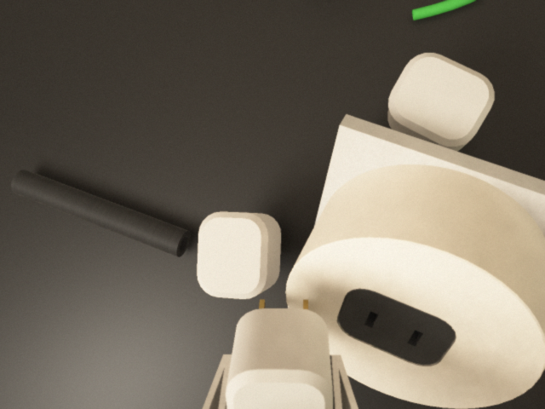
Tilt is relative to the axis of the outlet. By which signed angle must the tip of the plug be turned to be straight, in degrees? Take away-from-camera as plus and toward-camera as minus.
-20°
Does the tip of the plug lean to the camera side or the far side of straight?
It leans to the far side, by 20°.
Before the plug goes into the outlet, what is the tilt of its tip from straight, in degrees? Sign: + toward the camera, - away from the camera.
-20°
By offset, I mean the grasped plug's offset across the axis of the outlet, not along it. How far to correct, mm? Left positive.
-31 mm
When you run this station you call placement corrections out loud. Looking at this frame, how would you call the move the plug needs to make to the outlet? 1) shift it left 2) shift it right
2
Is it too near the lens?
No
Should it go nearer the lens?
Yes
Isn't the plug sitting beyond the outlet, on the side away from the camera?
Yes
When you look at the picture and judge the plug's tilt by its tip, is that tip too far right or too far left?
The tip is too far left.
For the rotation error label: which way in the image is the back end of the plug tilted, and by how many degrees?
Right, 17°
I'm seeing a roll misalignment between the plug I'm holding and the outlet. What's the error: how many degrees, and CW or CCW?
13° CCW
